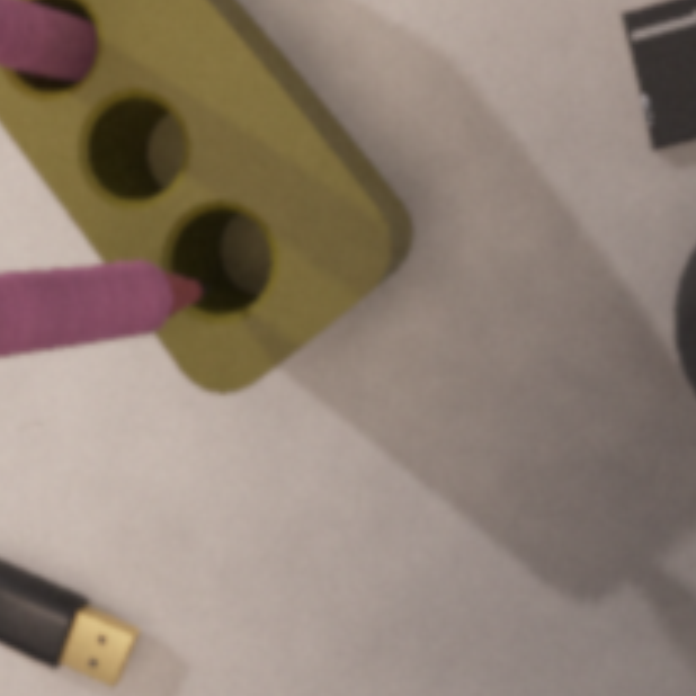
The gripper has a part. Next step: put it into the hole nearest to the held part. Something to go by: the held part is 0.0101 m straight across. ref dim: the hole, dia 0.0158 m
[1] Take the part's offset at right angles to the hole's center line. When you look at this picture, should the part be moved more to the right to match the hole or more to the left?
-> right

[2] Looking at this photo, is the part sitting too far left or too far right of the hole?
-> It's sitting too far left.

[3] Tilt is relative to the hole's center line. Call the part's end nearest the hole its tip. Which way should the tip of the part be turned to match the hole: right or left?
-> Left

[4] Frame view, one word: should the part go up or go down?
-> up
